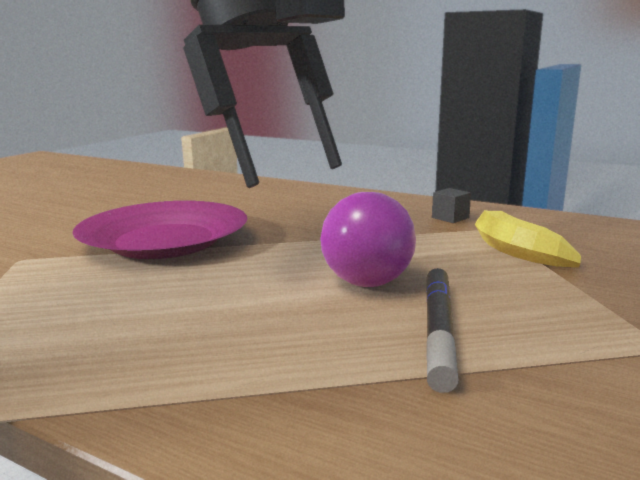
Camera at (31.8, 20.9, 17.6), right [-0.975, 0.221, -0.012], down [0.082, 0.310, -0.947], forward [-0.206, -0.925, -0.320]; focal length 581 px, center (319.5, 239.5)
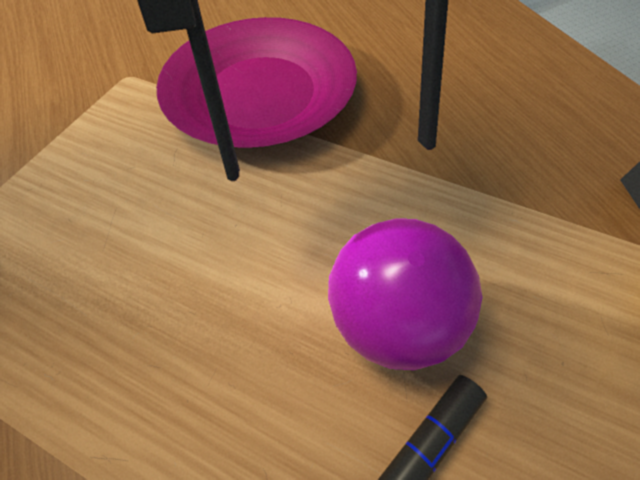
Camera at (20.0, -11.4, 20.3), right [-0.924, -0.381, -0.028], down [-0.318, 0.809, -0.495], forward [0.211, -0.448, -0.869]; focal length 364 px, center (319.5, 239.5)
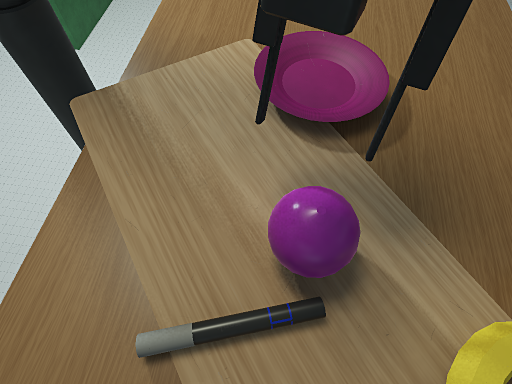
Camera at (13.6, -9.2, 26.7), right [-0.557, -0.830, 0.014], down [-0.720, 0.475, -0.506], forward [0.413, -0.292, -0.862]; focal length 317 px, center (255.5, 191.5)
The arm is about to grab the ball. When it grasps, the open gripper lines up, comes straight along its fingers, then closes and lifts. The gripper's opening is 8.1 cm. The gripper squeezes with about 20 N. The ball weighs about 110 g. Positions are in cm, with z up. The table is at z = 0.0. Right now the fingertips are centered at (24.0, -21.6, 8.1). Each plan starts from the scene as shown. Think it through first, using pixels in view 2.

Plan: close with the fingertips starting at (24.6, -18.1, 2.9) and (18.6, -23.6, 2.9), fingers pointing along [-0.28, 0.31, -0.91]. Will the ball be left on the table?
Open fingertips: (297, 272) and (436, 225)
Their height above the table: 2.9 cm
Way in: clear.
The fingers overlap it by 1.9 cm from their tips.
They only catch its edge, so the first finger pushes it aside.
Answer: Yes

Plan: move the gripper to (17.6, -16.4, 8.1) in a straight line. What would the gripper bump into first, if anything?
Path of the gripper's tip: (332, 161) to (452, 320)
Height above the table: 8.1 cm to 8.1 cm
Nothing is in the way.
Answer: Nothing

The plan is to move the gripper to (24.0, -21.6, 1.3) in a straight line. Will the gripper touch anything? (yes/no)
Path of the gripper's tip: (332, 161) to (331, 237)
Height above the table: 8.1 cm to 1.3 cm
Nothing is in the way.
Answer: no

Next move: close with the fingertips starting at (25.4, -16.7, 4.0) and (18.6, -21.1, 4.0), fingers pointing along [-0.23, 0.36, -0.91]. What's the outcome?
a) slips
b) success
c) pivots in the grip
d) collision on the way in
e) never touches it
Open fingertips: (268, 282) and (429, 253)
Their height above the table: 4.0 cm
Way in: a finger hits the ball at (438, 227).
Answer: d

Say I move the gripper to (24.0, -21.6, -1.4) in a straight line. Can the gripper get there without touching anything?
Path of the gripper's tip: (332, 161) to (331, 257)
Height above the table: 8.1 cm to -1.4 cm
After 7.9 cm, a finger hits the table at (263, 254).
Answer: No

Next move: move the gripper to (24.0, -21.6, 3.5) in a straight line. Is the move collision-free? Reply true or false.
Path of the gripper's tip: (332, 161) to (331, 217)
Height above the table: 8.1 cm to 3.5 cm
Nothing is in the way.
Answer: true

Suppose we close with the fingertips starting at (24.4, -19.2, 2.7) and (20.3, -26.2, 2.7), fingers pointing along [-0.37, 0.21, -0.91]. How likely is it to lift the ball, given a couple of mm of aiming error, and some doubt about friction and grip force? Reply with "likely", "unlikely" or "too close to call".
Open fingertips: (310, 257) and (417, 183)
Their height above the table: 2.7 cm
Way in: clear.
Between the pads: nothing. They close 0.6 cm to the side of it.
Answer: unlikely
